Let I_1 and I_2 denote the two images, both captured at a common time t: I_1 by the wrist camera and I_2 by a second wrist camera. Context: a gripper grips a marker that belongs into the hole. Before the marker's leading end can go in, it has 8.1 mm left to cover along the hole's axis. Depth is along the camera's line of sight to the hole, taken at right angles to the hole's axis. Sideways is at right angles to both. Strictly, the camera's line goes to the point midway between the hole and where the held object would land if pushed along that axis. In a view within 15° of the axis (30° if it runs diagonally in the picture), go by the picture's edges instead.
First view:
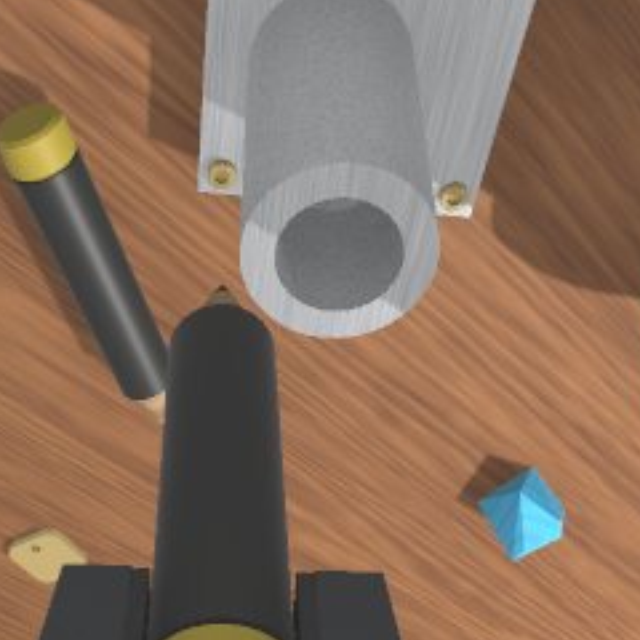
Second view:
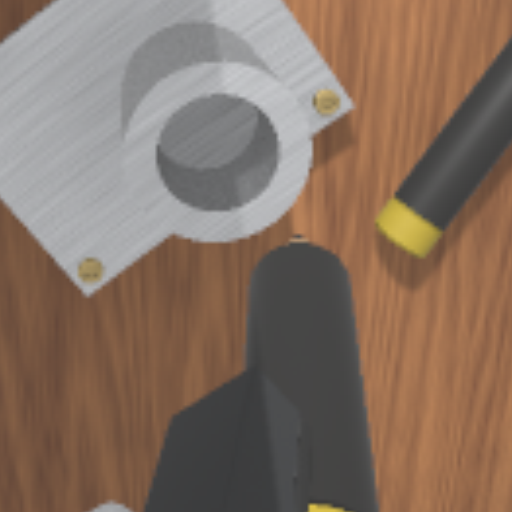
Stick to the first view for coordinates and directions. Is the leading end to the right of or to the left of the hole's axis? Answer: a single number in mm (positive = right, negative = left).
-21

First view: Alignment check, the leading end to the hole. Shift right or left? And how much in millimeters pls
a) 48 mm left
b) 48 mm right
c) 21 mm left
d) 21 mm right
d

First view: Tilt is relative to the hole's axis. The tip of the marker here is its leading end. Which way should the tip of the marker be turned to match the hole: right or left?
Right

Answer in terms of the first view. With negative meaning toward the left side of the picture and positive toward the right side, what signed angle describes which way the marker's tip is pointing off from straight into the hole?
-2°

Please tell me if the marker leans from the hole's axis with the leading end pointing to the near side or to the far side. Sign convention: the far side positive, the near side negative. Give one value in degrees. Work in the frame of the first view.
+10

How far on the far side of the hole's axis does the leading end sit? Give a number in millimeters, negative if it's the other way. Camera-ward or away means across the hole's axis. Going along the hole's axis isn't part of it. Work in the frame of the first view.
+1
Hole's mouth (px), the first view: (338, 257)
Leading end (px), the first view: (222, 290)
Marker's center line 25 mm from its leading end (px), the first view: (222, 365)
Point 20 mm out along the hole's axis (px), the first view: (342, 330)
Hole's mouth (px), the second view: (218, 153)
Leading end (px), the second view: (298, 238)
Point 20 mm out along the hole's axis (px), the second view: (229, 181)
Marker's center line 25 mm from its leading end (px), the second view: (300, 298)
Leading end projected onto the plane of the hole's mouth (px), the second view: (291, 225)
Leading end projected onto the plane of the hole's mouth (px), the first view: (223, 261)
